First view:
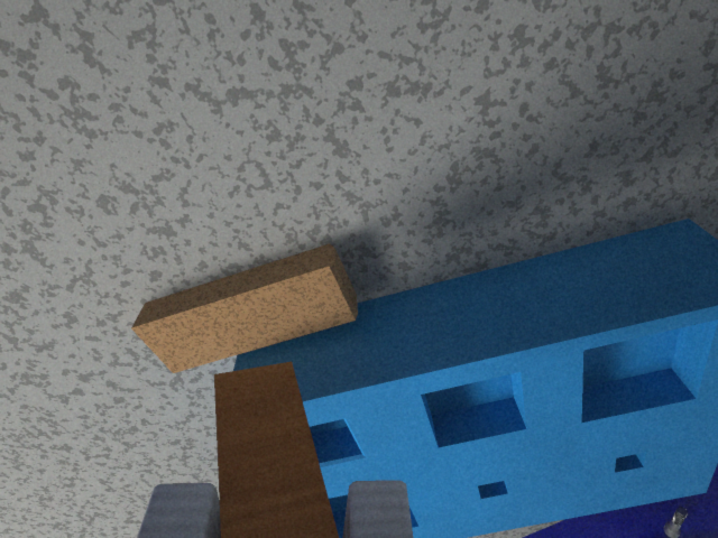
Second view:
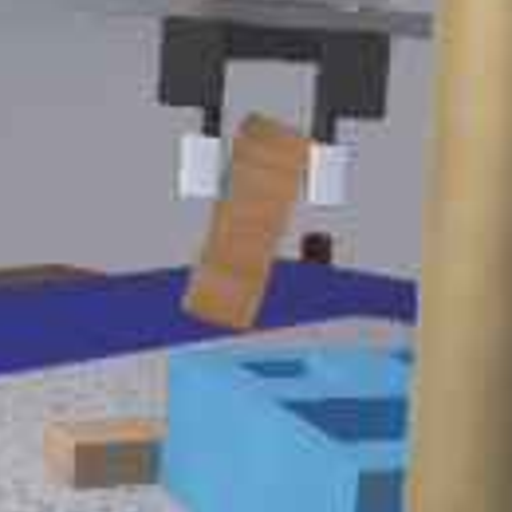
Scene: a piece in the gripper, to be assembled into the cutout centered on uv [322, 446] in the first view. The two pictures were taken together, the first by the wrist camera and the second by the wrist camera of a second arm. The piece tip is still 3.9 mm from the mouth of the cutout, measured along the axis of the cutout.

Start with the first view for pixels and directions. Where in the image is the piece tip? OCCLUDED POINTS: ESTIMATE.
[255, 392]
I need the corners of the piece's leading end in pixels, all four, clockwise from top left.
[219, 373], [286, 362], [287, 408], [225, 420]
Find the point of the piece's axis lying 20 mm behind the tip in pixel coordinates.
[266, 461]
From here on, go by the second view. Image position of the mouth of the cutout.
[285, 366]
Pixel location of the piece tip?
[213, 321]
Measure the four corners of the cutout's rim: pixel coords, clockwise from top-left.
[232, 358], [305, 356], [340, 375], [264, 377]
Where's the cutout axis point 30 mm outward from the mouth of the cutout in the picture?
[295, 238]
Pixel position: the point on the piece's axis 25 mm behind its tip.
[245, 227]
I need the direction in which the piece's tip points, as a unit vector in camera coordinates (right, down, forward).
[-0.32, 0.95, 0.04]
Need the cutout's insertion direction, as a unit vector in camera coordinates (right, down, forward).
[-0.08, 0.98, 0.18]
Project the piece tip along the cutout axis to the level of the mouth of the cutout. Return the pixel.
[212, 336]
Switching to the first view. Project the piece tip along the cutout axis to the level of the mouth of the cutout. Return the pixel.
[258, 379]
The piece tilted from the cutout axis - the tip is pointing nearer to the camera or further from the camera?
further
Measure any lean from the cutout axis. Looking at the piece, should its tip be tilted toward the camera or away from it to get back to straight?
toward
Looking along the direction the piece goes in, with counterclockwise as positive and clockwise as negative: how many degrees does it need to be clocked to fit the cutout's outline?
21°
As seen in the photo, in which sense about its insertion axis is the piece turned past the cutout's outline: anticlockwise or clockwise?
clockwise
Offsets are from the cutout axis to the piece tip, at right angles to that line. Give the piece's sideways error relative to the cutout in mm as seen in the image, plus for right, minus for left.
-18.8 mm
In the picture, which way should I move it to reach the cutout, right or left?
right
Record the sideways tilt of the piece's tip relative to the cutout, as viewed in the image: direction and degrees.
Left, 14°
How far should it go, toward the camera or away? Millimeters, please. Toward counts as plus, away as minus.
-28.3 mm
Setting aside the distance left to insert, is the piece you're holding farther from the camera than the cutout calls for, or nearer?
Nearer
